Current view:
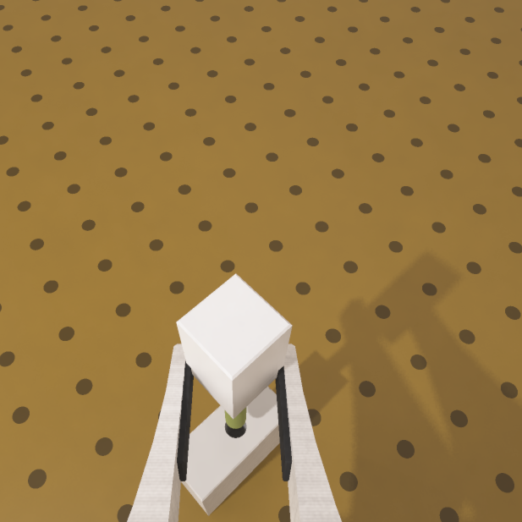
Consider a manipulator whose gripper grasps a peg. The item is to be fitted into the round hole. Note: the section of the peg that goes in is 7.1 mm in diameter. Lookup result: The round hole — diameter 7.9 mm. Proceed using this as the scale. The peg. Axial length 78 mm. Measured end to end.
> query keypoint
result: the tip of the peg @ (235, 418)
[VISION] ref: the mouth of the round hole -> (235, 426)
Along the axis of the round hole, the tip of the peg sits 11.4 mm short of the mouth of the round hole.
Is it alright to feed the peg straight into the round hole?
Yes. It's lined up and straight, so slide it straight in.

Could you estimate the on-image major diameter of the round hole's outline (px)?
23 px

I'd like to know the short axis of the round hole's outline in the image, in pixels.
22 px

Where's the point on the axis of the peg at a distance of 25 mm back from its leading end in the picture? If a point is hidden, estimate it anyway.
(235, 397)

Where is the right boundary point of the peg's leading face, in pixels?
(243, 418)

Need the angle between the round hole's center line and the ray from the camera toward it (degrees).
13°

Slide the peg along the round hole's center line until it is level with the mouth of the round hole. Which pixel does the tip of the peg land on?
(235, 426)
